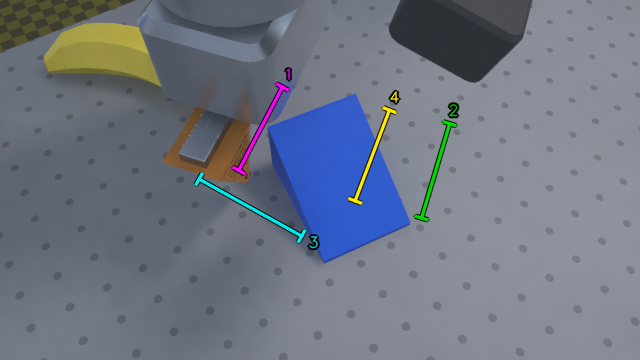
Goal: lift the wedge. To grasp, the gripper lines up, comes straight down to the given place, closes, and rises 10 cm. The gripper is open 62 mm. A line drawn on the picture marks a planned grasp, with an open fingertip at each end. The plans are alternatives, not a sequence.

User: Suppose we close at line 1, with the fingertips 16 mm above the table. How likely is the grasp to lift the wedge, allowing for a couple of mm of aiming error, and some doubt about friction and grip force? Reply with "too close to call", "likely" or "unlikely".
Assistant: unlikely

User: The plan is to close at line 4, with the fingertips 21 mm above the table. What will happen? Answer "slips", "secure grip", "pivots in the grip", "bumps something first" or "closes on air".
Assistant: slips
